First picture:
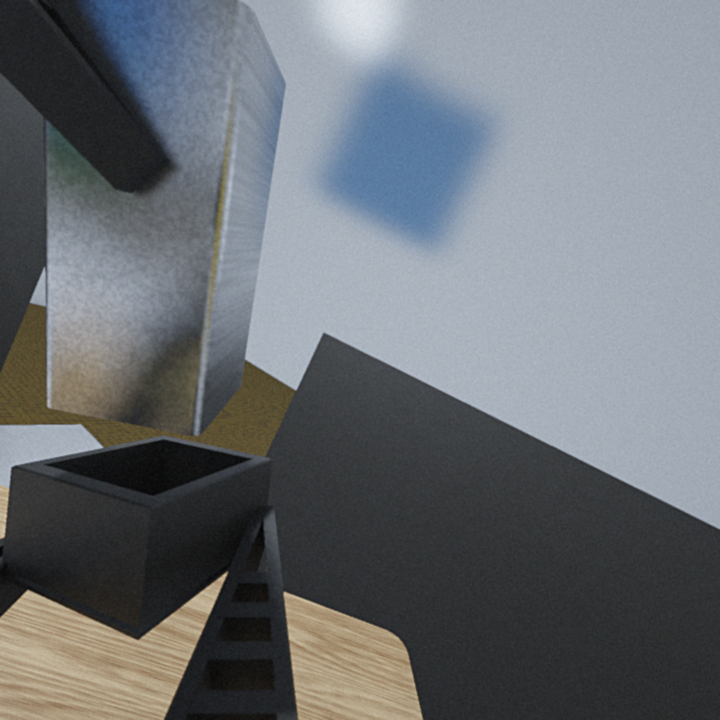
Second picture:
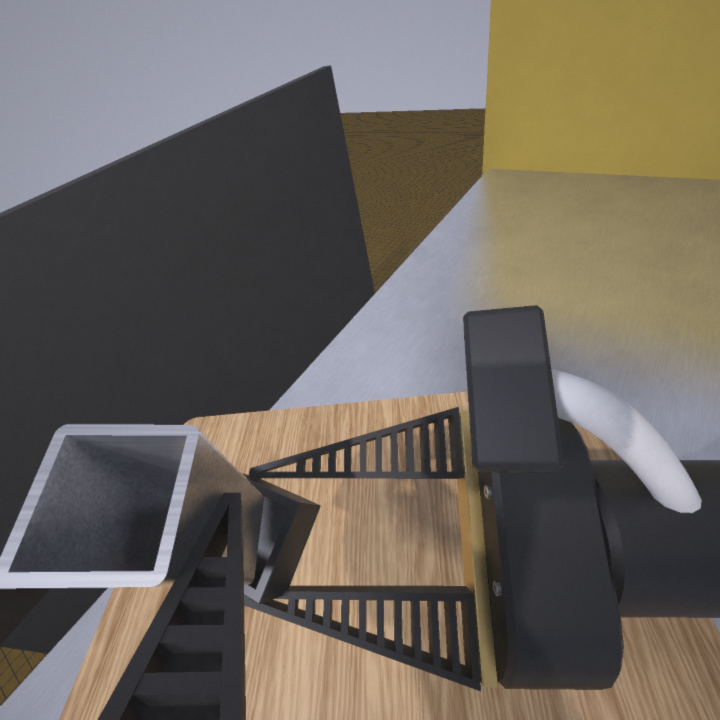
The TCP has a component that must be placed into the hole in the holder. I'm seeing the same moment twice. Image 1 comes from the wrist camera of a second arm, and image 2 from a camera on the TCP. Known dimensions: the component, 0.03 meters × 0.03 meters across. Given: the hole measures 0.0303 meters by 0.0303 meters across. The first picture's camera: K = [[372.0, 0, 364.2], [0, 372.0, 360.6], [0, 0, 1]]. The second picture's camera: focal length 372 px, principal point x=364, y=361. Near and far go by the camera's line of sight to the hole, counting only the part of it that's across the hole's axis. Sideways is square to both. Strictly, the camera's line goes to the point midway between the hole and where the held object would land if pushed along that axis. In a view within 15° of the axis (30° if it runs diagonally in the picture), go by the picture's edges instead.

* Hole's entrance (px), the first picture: x=159, y=461
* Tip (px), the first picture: x=160, y=393
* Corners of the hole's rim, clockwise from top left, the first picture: x=42, y=464, x=163, y=439, x=253, y=458, x=153, y=496
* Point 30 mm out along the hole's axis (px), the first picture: x=172, y=333
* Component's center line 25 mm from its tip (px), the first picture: x=168, y=287
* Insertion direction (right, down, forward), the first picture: [-0.10, 0.99, 0.01]
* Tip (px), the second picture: x=217, y=536
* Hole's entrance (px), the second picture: x=242, y=531
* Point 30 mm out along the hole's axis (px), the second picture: x=192, y=532
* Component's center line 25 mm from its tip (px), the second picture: x=192, y=527
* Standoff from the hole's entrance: 15.9 mm
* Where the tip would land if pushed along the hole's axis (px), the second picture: x=241, y=535
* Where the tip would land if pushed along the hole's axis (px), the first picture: x=153, y=460
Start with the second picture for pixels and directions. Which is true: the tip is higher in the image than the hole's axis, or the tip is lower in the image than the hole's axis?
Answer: Lower
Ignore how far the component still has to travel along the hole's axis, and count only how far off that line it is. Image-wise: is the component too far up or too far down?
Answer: Too far down
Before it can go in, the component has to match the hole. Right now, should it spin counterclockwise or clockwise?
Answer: clockwise
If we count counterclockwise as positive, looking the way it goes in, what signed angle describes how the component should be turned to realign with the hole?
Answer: -23°
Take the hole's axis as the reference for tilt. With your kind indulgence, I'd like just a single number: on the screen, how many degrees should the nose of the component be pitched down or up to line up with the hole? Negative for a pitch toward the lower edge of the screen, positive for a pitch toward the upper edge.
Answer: +6°
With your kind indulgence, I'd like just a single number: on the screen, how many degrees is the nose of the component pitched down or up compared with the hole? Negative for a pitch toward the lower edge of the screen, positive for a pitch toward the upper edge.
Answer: -6°
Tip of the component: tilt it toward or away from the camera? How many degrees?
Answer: Toward, 17°
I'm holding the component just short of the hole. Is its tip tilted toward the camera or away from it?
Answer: Away from the camera.
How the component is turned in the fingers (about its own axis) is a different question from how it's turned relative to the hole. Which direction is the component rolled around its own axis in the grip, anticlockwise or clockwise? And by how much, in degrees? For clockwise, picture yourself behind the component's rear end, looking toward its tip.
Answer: 0 deg
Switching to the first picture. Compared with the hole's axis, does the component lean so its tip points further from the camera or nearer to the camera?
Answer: Further
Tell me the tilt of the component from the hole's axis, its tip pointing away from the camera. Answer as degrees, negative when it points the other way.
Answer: 18
